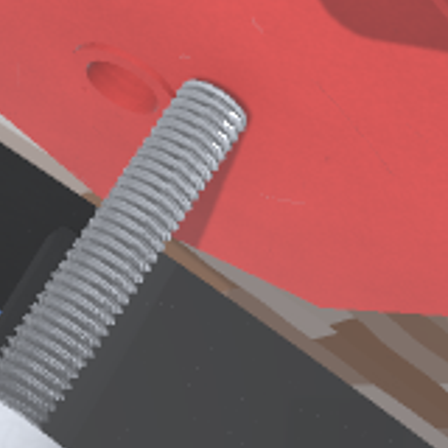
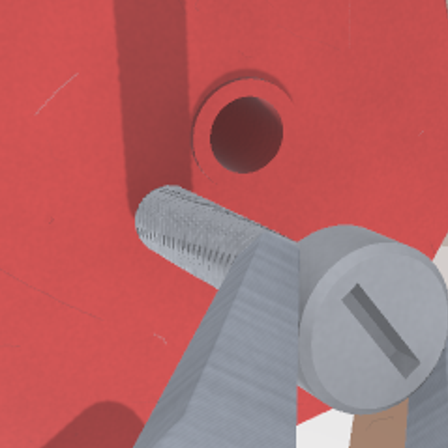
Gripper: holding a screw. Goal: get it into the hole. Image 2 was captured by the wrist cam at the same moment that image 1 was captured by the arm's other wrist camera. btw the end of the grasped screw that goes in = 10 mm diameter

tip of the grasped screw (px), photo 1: (215,102)
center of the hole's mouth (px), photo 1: (122,87)
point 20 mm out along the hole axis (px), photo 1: (49,202)
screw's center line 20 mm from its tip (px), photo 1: (132,226)
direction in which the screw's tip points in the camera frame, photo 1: [0.56, -0.82, 0.08]
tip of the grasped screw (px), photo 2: (166,218)
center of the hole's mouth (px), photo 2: (247,135)
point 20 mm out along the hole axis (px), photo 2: (307,170)
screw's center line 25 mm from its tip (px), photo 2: (243,259)
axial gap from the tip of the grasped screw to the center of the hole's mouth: 0.6 mm
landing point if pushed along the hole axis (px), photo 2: (164,217)
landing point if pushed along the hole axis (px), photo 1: (217,99)
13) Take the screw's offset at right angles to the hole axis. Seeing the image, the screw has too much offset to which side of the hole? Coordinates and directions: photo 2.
The left
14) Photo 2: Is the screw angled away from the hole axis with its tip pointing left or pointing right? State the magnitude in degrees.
3 deg left
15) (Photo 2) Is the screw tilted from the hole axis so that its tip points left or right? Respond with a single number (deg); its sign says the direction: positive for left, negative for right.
3
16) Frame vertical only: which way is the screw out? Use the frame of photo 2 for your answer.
Toward the bottom
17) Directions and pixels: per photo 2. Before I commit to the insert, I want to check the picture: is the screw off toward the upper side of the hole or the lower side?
It's off toward the lower side in the picture.
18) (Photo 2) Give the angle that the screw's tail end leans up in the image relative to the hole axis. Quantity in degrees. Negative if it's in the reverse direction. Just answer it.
4
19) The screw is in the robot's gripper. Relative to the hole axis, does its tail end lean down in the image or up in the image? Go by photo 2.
up
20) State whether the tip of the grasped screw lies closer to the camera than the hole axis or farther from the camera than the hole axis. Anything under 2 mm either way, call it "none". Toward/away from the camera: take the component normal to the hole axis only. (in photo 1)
closer
